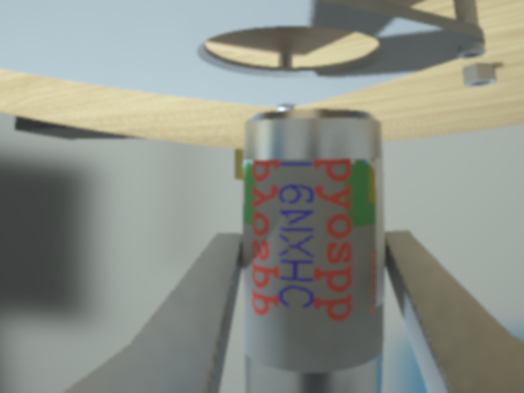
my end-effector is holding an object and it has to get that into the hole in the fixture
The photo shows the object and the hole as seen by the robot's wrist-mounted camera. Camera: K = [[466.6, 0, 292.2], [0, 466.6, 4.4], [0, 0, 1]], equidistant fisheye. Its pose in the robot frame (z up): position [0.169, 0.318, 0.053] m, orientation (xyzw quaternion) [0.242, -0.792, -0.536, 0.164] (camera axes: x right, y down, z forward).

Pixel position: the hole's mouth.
(291, 56)

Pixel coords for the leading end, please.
(312, 116)

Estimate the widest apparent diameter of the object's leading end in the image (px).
119 px

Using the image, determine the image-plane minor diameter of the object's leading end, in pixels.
14 px

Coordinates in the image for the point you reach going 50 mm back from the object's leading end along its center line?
(313, 335)

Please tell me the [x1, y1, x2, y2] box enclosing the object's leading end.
[253, 108, 372, 122]

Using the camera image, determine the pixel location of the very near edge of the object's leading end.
(314, 108)

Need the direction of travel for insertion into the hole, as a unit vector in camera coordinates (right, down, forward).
[0.00, -0.93, 0.37]

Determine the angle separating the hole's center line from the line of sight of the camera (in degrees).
74.6°

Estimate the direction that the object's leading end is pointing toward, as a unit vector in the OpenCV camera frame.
[0.00, -0.94, 0.35]

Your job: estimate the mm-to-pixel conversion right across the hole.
4.7

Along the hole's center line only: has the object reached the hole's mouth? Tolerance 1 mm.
No

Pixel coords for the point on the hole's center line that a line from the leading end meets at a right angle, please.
(291, 112)

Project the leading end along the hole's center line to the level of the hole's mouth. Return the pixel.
(312, 64)

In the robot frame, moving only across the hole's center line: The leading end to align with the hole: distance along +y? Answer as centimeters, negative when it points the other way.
-0.3

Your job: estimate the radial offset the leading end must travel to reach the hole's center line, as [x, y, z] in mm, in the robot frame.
[7.8, -3.2, 0.0]

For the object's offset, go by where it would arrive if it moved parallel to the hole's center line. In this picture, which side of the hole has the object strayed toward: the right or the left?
It has strayed toward the right.

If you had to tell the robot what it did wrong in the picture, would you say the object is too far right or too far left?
I'd say it's too far right.

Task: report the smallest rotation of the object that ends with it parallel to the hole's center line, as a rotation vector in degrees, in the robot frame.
[1, 1, 0]

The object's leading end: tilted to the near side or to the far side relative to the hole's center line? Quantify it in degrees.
Near side, 1.3°

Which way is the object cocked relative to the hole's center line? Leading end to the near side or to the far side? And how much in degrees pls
Near side, 1.3°

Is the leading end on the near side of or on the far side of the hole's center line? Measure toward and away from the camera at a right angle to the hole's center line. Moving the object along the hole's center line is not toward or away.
Far side

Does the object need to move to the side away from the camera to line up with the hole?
No

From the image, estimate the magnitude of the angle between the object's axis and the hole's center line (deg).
1.3°
